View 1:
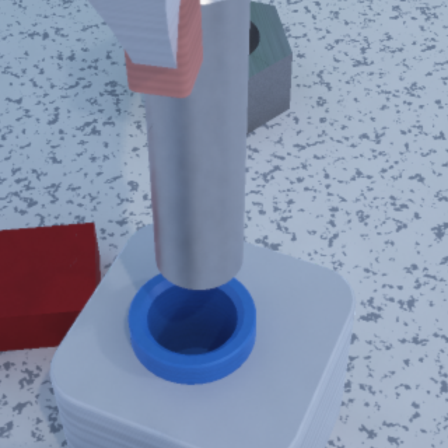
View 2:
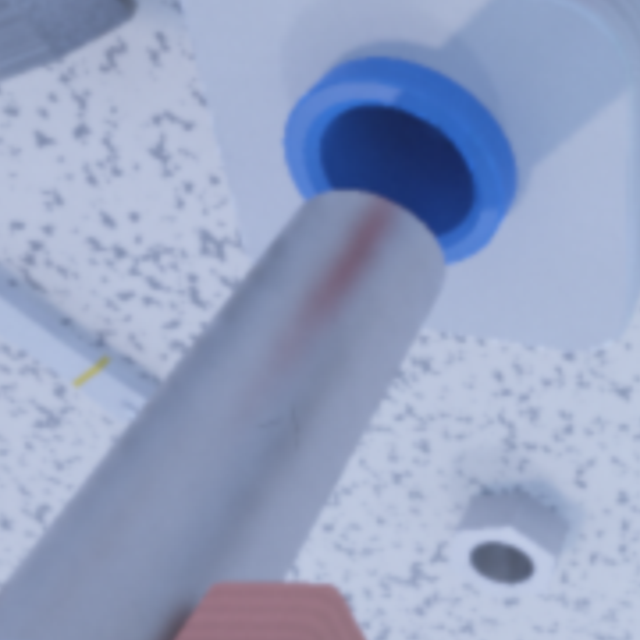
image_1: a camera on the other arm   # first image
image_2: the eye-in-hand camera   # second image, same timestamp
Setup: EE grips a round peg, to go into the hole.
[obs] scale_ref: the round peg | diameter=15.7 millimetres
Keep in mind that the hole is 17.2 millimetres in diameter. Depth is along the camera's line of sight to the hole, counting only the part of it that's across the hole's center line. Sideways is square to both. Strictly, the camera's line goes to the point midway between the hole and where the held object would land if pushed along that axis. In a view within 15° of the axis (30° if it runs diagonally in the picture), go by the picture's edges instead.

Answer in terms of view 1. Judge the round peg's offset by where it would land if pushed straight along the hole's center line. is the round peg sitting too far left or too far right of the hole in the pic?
too far right
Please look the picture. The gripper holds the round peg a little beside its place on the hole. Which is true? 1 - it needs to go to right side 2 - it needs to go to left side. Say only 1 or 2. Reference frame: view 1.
2
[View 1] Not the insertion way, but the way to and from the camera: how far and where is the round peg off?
1.8 mm too far from the camera
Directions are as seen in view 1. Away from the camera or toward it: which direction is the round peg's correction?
Toward the camera.
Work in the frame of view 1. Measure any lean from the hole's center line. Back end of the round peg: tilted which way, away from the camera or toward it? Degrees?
Away from the camera, 2.0°
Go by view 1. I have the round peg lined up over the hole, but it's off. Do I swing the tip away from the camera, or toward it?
Away from the camera.
